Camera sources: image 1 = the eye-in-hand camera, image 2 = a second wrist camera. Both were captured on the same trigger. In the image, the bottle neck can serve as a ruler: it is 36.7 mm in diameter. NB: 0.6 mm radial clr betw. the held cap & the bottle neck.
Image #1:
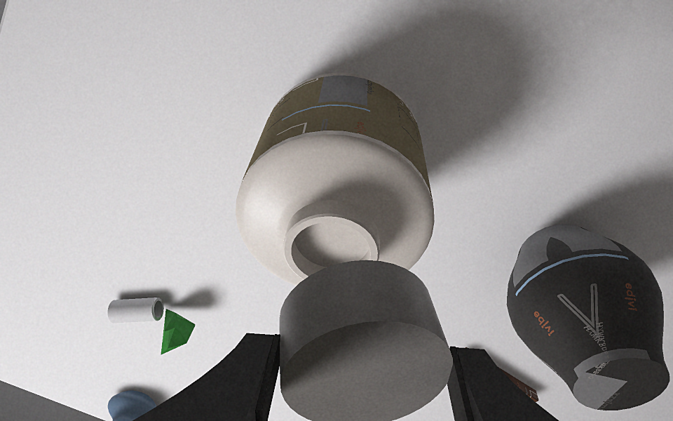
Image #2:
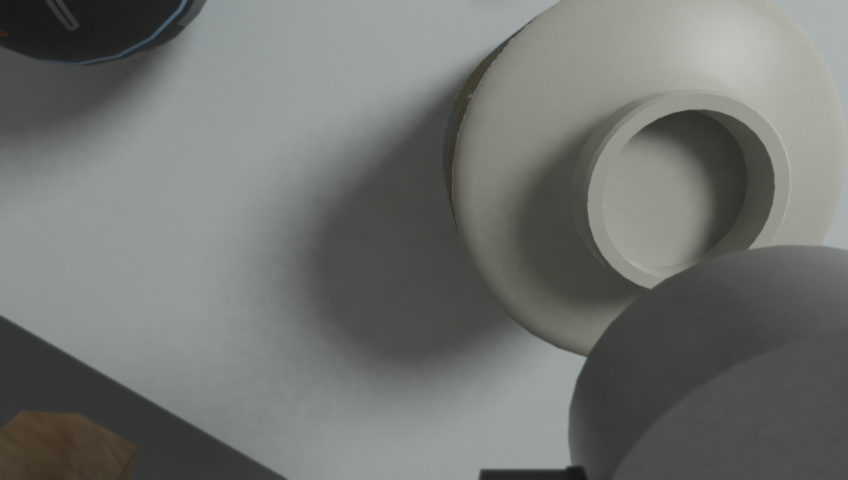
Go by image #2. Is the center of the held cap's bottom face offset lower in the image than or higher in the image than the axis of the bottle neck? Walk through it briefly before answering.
Leading end at [772, 436], bottle neck at [688, 197]
Gap along the axis ≈ 45.5 mm
Pushed straight on, it lands at [623, 294]
Its miss has a component of 97.8 px toward the bottom of the picture
Scale that way ≈ 5.44 px/mm
Offset = 97.8 / 5.44 = 18.0 mm
Answer: Lower
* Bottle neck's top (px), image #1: [330, 253]
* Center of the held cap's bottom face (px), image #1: [356, 316]
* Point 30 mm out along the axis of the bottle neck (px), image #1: [324, 315]
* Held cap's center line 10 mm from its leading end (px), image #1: [361, 346]
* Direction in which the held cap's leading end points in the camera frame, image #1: [-0.11, -0.58, 0.80]
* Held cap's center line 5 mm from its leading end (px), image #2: [793, 466]
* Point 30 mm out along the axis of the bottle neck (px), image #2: [797, 236]
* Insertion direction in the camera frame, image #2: [0.00, -0.25, 0.97]
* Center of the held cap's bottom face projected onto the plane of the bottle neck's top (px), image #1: [359, 217]
